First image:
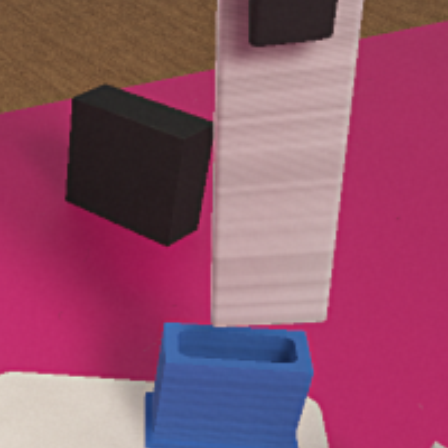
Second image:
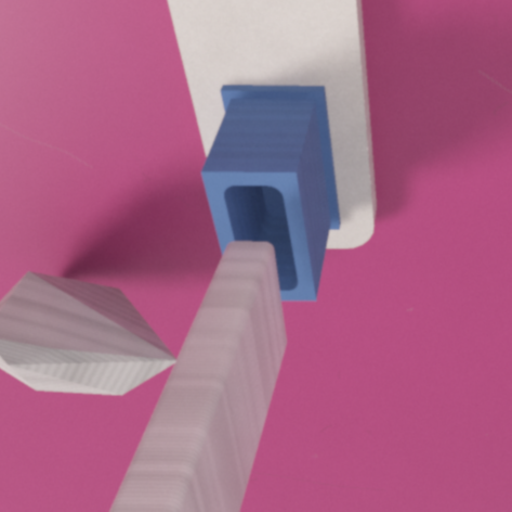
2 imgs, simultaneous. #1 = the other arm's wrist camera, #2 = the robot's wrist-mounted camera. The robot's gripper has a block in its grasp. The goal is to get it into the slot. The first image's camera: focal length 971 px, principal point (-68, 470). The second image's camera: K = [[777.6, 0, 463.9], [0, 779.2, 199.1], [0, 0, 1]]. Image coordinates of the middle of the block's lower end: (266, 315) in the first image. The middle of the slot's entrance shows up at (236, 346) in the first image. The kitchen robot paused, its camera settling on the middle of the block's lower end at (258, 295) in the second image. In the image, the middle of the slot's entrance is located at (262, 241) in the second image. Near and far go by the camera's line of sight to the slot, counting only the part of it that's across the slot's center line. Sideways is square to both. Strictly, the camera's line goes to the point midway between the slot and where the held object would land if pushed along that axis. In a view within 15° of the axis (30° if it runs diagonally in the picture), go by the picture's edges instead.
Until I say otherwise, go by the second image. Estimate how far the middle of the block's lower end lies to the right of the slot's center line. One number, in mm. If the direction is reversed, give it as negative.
2.0
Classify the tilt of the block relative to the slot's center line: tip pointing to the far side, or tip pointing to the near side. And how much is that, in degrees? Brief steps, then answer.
If it were straight, the block would be seen about 49° from end-on
It's seen about 41° from end-on
Its tail end leans 49 - 41 = 8° to the near side, so its tip points to the far side
Answer: 8° to the far side
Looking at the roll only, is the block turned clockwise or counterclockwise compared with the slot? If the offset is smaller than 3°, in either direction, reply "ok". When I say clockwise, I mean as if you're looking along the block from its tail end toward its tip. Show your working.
Across its tip, its midline runs from (238, 295) to (278, 295)
Matched to the slot, that would run from (238, 295) to (278, 295)
So it's rolled about 0°
Answer: ok
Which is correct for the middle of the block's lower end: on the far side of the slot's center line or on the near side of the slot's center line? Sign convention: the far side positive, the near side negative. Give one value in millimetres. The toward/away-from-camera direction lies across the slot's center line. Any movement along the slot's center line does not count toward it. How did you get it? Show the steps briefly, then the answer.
The second image: tip at (258, 295), slot at (262, 241)
The first image: tip at (266, 315), slot at (236, 346)
Let g be the gap along the axis, d the offset away from the second image's camera, and s the offset to the right in the second image
s ≈ 2.0 mm
In the second image it looks 10.8 mm out along the axis: 0.71 g + 0.7 d - 0.01 s = 10.8
In the first image it looks 5.5 mm across the axis (right is positive): 0.99 d + 0.14 s = 5.5
Solving: g = 10.0 mm, d = 5.3 mm
Answer: 5.3
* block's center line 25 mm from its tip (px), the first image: (272, 226)
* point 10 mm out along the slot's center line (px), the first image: (243, 314)
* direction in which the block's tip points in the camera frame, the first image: [0.17, 0.73, 0.66]
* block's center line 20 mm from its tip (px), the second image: (233, 365)
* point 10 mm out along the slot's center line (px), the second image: (253, 275)
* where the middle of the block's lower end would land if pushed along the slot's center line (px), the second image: (267, 260)
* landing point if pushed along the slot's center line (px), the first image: (259, 347)
